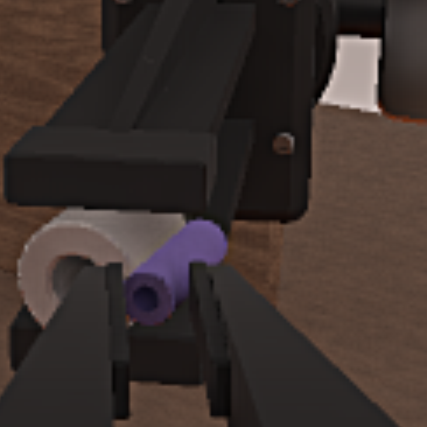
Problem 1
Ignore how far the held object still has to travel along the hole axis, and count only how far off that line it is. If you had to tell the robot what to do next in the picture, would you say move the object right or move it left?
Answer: I'd say move it left.
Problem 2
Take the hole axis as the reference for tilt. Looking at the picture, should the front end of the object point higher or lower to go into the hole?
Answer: higher
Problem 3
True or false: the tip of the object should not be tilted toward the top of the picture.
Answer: False
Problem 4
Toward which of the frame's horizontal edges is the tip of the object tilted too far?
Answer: Toward the bottom edge
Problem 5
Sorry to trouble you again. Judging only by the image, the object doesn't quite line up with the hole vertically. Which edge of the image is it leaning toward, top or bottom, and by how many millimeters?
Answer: Top, 8 mm
